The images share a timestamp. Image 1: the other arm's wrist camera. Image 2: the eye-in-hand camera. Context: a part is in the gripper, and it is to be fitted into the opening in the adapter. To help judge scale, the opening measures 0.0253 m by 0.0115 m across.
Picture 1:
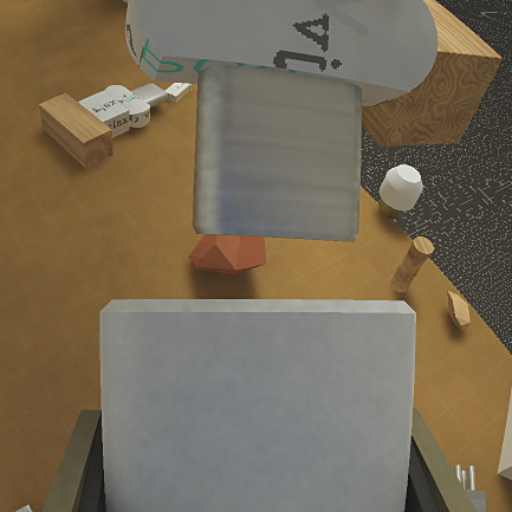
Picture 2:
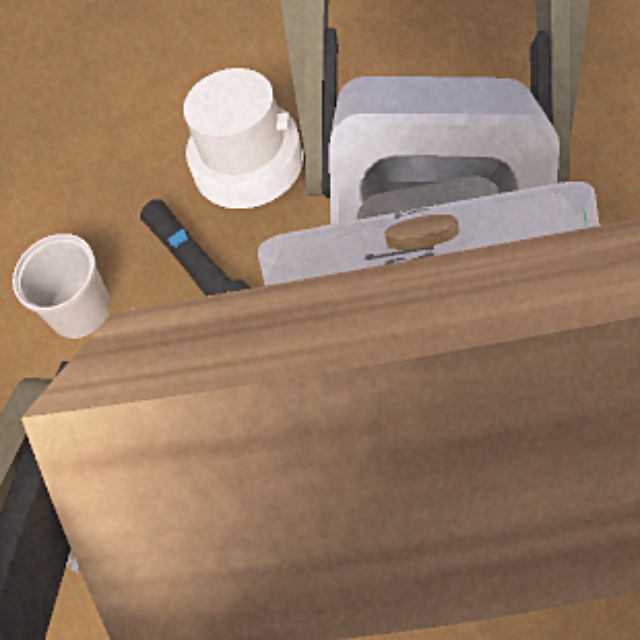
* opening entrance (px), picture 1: (261, 300)
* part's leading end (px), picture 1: (277, 237)
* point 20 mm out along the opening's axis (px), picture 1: (259, 148)
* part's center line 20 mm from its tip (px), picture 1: (282, 87)
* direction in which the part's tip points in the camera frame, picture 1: [-0.03, 0.98, 0.19]
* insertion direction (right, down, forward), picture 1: [0.00, 1.00, 0.06]
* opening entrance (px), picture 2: (440, 191)
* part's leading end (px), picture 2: (429, 210)
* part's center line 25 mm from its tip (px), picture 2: (433, 257)
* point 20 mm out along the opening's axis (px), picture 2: (449, 240)
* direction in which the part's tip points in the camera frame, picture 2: [0.02, -0.27, 0.96]
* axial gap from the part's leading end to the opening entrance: 0.0082 m
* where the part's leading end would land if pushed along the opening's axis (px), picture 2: (426, 191)
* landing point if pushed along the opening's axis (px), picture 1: (277, 300)
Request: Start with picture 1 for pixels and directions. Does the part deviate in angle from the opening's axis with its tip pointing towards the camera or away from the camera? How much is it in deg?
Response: 7° away
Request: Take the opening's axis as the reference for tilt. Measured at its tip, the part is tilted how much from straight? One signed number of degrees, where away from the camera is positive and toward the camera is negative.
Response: +7°
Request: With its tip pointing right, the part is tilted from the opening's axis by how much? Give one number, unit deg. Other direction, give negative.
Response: -3
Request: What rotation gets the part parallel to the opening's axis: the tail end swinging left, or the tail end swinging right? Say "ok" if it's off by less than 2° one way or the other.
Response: left
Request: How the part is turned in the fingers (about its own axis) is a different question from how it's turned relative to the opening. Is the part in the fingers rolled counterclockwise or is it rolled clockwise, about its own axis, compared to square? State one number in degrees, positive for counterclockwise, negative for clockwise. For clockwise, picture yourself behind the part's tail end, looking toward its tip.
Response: 11
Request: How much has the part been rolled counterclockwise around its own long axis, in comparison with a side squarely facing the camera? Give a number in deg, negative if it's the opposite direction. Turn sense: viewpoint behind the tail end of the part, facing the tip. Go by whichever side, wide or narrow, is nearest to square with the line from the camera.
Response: 19
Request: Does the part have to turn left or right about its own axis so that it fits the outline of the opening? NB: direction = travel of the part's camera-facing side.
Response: left
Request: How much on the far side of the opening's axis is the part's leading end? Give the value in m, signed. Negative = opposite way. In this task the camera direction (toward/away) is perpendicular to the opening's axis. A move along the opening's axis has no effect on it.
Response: 0.0003
